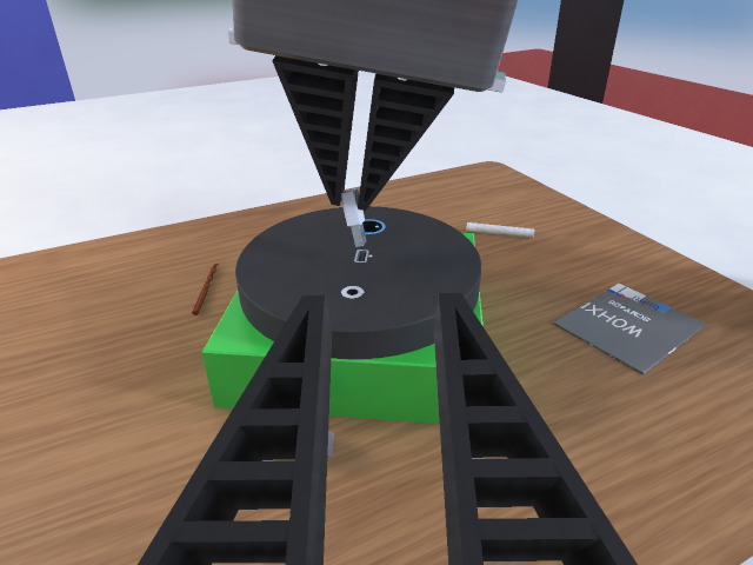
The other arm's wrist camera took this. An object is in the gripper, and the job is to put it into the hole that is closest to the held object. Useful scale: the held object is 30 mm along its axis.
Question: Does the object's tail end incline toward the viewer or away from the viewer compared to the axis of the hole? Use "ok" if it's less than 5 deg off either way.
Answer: away
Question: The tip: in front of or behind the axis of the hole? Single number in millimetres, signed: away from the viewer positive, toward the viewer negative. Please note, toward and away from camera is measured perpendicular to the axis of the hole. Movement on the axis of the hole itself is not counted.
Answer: -8.0
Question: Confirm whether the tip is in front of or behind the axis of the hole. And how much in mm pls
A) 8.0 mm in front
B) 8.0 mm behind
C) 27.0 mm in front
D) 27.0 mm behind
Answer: A
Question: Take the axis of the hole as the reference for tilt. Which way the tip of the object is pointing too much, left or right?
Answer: It points too much to the right.
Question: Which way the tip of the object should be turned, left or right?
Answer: It should be turned to the left.
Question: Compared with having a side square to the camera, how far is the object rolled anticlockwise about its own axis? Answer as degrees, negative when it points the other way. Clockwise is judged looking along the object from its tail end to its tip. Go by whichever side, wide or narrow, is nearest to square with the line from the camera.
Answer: -12
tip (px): (361, 244)
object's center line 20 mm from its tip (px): (353, 209)
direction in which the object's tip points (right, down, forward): [0.21, 0.94, 0.25]
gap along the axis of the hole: 12.0 mm
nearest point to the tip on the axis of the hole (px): (361, 237)
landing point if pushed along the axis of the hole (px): (361, 263)
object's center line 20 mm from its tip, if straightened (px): (360, 211)
